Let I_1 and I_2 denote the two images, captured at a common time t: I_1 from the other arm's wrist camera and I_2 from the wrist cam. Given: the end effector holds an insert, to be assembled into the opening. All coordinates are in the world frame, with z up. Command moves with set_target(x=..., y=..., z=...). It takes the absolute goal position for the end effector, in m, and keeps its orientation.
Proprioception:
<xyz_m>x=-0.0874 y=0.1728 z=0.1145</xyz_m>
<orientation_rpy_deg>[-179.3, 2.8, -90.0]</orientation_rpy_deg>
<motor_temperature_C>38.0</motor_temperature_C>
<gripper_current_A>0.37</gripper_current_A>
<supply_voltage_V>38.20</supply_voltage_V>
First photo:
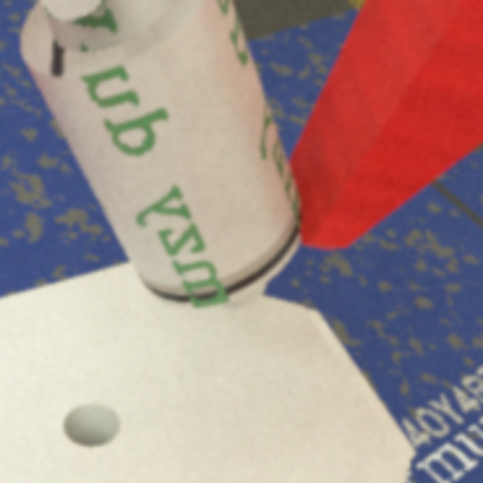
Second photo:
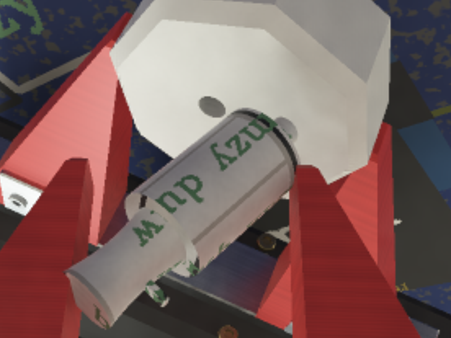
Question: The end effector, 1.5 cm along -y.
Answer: set_target(x=-0.0874, y=0.1578, z=0.1145)
